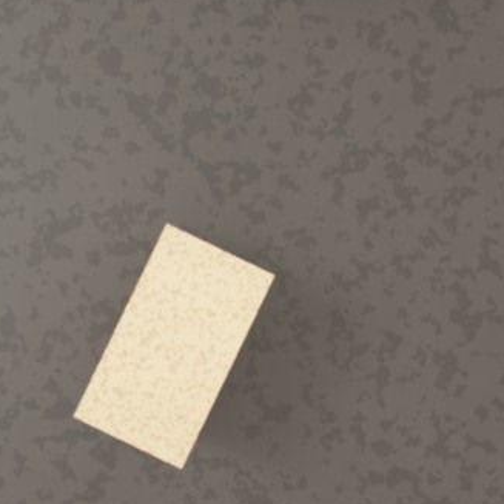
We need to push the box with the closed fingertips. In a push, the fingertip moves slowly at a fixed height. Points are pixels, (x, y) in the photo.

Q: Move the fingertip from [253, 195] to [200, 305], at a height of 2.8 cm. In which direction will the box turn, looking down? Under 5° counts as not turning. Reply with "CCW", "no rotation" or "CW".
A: no rotation
